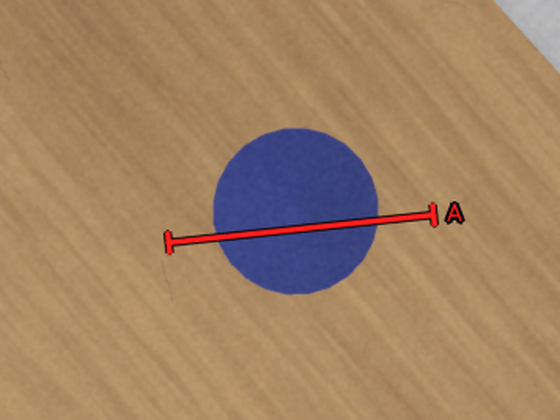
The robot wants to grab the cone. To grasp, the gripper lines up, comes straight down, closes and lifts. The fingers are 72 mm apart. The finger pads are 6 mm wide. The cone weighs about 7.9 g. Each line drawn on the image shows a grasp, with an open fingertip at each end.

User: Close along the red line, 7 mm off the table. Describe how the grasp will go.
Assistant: It slips out of the fingers as they lift.
